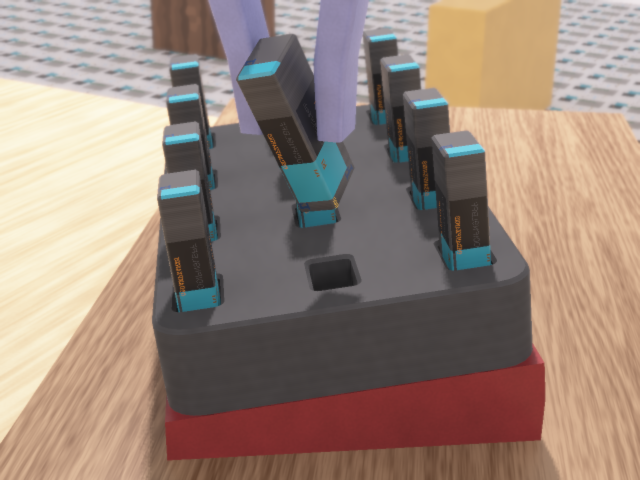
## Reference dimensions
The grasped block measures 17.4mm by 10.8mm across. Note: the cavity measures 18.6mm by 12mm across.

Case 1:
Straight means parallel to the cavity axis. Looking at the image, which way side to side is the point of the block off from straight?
Right

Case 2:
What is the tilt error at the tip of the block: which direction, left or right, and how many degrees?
Right, 15°

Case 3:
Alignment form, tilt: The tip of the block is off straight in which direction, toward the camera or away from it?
The tip is off straight by 14° away from the camera.

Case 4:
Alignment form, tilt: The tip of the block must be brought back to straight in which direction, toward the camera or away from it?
The tip must be brought back 14° toward the camera.

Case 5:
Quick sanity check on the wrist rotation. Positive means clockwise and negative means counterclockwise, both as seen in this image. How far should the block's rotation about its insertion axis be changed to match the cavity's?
-29°

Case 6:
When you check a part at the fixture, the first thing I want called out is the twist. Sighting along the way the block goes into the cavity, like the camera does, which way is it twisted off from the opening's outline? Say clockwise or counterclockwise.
clockwise

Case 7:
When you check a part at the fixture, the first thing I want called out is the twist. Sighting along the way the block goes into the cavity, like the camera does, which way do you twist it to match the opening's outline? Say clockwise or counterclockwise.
counterclockwise

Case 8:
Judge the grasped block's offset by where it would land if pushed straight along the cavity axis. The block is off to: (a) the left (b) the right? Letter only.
b

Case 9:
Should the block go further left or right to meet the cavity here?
left

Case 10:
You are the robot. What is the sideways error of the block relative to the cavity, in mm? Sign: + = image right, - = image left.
+1.7 mm
